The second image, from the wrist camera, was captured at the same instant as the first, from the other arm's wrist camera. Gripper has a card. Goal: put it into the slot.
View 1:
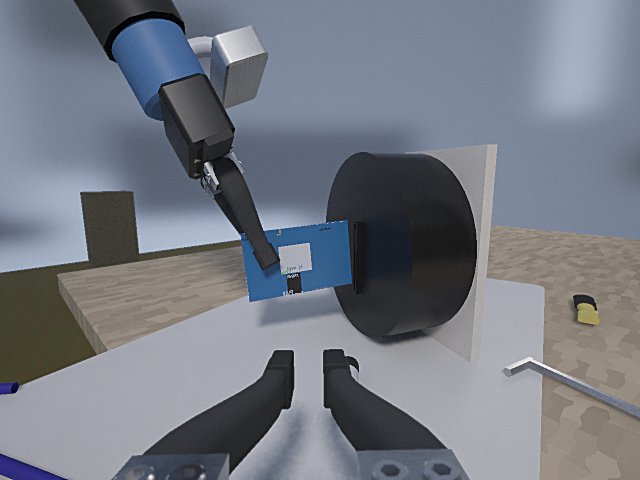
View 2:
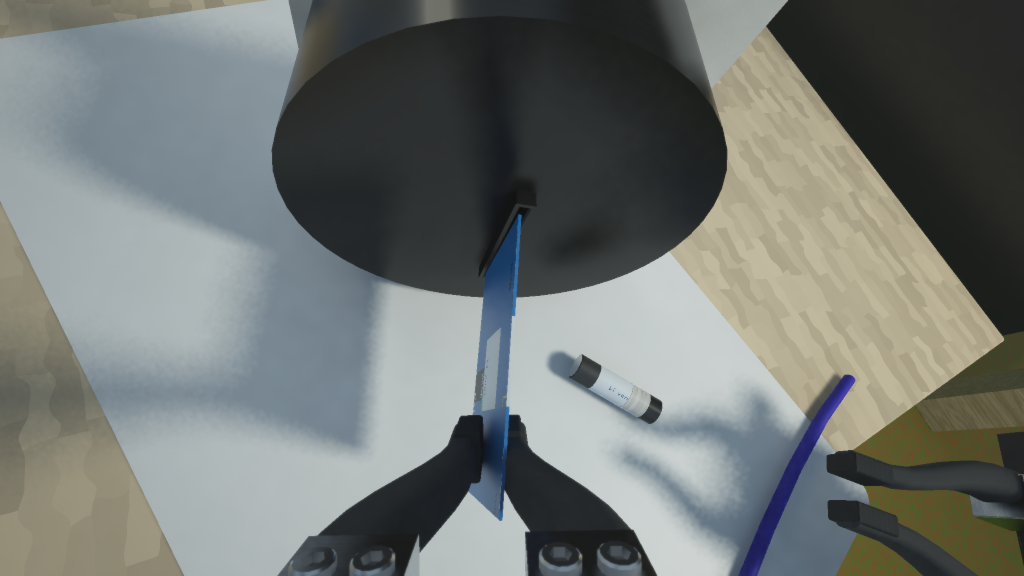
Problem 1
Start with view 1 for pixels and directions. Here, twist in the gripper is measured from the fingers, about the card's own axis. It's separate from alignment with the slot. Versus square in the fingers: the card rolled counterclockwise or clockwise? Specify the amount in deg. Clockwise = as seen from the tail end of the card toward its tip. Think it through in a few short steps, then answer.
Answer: Across its tip, its midline runs from (347, 221) to (351, 281)
Square in the fingers, that would run from (344, 222) to (354, 282)
So it's rolled about 14° clockwise
So: 14° clockwise

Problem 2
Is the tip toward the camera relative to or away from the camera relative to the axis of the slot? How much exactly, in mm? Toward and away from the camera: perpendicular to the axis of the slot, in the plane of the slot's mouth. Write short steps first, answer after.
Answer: View 1: tip at (349, 252), slot at (354, 258)
View 2: tip at (500, 248), slot at (503, 248)
Let g be the gap along the axis, d the offset away from view 1's camera, and s the offset downward in view 1
s ≈ -5.5 mm
In view 1 it looks 3.2 mm out along the axis: 0.9 g + 0.43 d = 3.2
In view 2 it looks -0.9 mm across the axis (right is positive): -1.0 d - 0.02 s = -0.9
Solving: g = 3.1 mm, d = 1.0 mm
So: 1.0 mm away

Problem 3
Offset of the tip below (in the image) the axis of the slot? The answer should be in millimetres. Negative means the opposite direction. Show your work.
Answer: Tip at (349, 252), slot at (354, 258)
Gap along the axis ≈ 3.1 mm
Pushed straight in, it lands at (352, 251)
Its miss has a component of 6.6 px up in the image
Scale that way ≈ 1.2 px/mm
Offset = 6.6 / 1.2 = 5.5 mm
So: -5.5

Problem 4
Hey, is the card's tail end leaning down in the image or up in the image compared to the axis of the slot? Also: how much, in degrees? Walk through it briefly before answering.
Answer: Tip at (349, 252)
50 mm back along its center line: (291, 261)
If it were straight, that would be at (291, 257)
The difference has a component of 3.9 px down in the image
At about 1.27 px/mm, that's 3.9 / 1.27 = 3.1 mm
Its tail end leans asin(3.1 / 50) = 4° that way, so its tip points up in the image
So: 4° down

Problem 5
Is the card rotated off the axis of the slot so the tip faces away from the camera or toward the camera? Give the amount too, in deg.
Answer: 4° toward

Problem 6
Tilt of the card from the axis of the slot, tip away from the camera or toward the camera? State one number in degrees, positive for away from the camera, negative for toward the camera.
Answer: -4
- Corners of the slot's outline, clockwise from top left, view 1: (353, 224), (355, 225), (354, 291), (352, 290)
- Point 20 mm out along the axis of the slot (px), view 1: (331, 260)
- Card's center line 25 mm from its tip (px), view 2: (495, 311)
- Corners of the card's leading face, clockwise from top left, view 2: (517, 216), (520, 216), (488, 272), (486, 272)
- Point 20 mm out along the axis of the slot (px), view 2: (503, 295)
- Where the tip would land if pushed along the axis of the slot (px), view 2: (500, 241)
